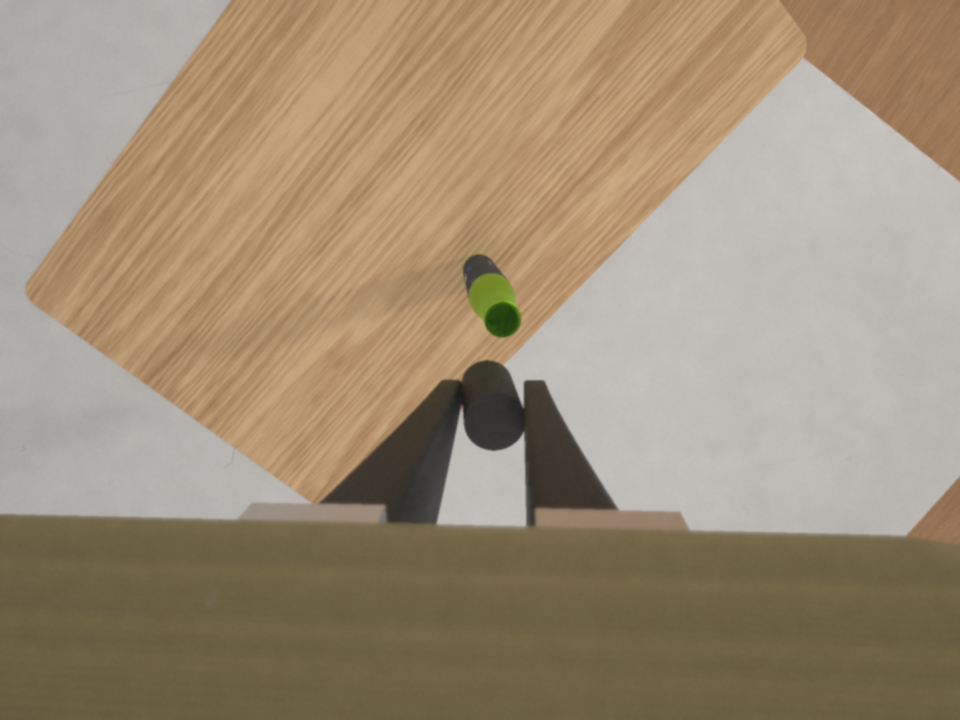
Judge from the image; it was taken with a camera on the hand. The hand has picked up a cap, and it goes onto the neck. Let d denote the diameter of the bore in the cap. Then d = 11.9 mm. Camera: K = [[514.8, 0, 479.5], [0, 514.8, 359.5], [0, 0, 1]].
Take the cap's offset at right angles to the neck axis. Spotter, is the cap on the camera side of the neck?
No
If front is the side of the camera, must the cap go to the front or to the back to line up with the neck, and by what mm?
To the front, 17.6 mm.
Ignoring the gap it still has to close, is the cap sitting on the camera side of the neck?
No
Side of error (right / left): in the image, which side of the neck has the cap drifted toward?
Left
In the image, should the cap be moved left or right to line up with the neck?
Right
